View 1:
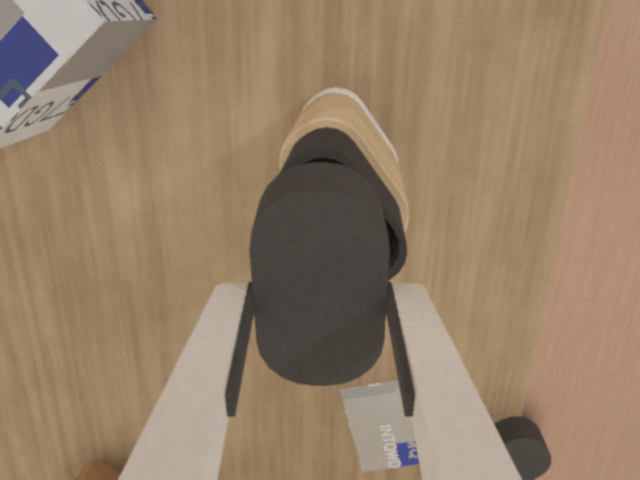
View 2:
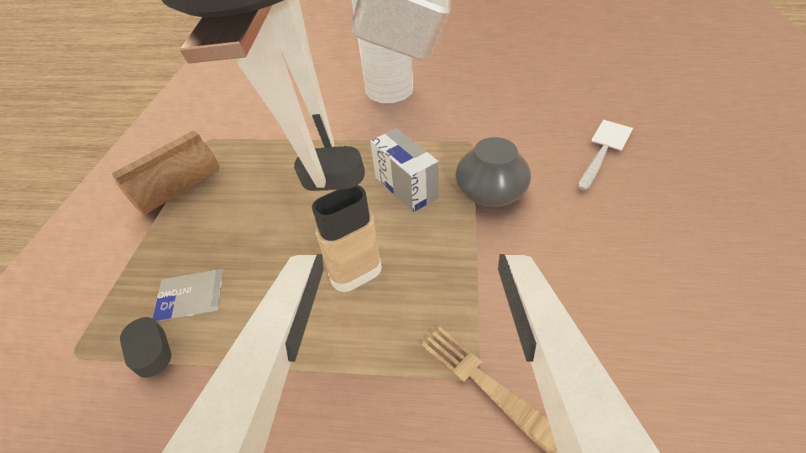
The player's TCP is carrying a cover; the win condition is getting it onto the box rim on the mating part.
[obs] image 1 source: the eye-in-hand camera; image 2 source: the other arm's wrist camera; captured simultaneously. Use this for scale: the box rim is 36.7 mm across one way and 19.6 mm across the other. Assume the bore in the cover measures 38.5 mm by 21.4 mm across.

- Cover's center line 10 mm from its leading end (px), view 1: (319, 286)

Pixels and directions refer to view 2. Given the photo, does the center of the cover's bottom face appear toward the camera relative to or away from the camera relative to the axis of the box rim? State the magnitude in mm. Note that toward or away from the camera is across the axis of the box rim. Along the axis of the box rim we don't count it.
Away, 4.2 mm

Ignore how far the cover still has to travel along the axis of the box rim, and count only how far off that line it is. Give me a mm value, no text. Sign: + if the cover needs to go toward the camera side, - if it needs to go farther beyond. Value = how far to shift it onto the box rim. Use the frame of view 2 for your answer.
4.2
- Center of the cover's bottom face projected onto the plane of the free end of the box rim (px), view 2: (337, 196)
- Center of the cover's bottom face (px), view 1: (320, 259)

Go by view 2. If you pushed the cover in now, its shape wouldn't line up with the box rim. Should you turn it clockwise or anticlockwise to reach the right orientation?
Turn it anticlockwise.

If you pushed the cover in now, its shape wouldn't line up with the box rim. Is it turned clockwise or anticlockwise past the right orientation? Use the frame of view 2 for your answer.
It's turned clockwise past it.
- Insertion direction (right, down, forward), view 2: [0.05, 0.67, 0.74]
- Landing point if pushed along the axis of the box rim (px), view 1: (325, 228)

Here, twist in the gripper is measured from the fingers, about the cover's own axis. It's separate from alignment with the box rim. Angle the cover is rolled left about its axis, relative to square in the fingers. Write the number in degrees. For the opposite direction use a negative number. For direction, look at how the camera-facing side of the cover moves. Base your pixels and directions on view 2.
0
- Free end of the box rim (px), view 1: (342, 222)
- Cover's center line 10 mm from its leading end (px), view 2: (328, 165)

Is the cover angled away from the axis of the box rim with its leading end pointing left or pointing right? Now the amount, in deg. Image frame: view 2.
Right, 5°

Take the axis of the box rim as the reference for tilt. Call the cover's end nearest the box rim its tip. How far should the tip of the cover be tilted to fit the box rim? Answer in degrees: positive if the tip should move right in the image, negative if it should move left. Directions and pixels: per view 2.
-5°
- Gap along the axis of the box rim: 17.3 mm

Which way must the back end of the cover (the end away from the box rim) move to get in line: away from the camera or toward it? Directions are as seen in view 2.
Away from the camera

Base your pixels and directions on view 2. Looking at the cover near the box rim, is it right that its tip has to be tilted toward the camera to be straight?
Yes
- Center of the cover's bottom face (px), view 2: (333, 176)
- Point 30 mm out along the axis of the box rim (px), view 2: (330, 165)
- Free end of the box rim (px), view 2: (339, 200)

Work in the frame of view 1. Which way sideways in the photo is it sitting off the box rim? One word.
left

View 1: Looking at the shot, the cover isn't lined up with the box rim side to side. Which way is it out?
Left
